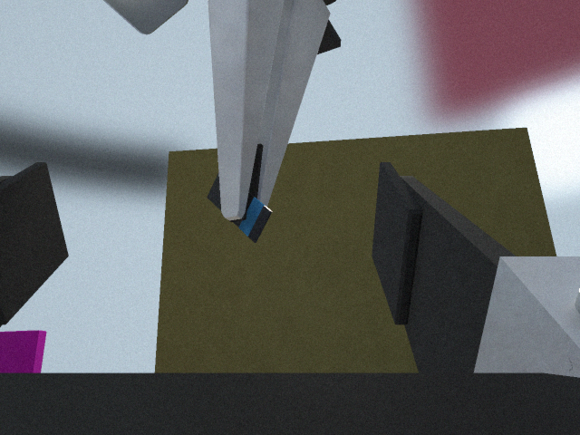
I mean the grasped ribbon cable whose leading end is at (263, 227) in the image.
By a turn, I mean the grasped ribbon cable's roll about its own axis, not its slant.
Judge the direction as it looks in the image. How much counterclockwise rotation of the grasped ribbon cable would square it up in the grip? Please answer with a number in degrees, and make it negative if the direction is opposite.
-16

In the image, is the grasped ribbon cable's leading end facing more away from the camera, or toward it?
toward
